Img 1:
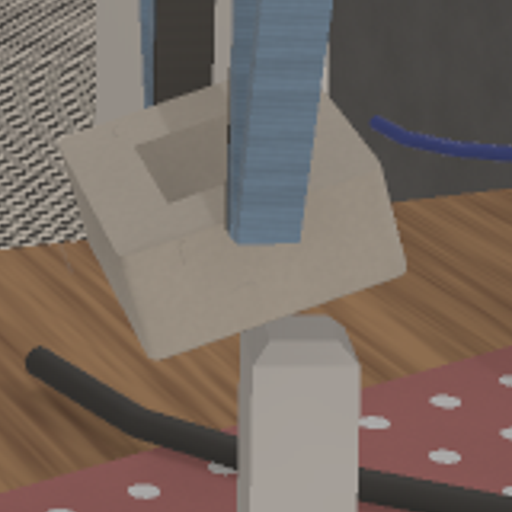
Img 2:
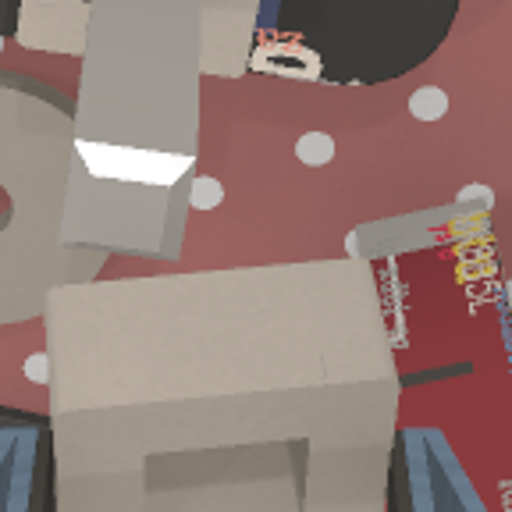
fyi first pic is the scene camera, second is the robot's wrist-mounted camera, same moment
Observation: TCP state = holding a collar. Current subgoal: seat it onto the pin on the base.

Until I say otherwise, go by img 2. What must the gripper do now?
Swing the collar's rear end 9° to the left and 17° toward the viewer, pivoting on its leading end. Twist it 9° clockwise, as seen from its rear end. Move the collar 7 mm to the left and 8 mm toward the viewer. Then push it straight on.
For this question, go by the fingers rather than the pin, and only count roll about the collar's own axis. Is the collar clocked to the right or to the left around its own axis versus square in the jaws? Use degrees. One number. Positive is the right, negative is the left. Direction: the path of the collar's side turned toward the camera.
1
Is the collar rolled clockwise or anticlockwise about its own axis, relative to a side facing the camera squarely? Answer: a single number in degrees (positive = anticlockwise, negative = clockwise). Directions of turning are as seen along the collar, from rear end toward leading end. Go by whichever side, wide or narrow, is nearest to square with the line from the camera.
-6
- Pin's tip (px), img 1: (299, 328)
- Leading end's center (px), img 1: (241, 255)
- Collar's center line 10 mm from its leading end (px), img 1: (217, 170)
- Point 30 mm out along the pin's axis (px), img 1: (305, 46)
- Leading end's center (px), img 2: (206, 368)
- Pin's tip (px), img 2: (125, 214)
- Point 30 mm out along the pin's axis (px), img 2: (107, 435)
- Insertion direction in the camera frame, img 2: [0.00, -0.40, 0.92]
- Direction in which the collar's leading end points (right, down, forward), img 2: [-0.13, -0.65, 0.75]
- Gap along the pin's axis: 11 mm
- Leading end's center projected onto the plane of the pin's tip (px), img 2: (207, 294)
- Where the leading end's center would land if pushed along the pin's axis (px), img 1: (239, 358)
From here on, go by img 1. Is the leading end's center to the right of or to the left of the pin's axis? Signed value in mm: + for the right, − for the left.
-6
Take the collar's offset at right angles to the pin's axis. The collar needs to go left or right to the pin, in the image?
Right
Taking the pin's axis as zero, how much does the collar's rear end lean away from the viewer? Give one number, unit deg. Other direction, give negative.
-13
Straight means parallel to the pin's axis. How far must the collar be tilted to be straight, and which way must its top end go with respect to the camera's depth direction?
13 degrees, top end away from the camera
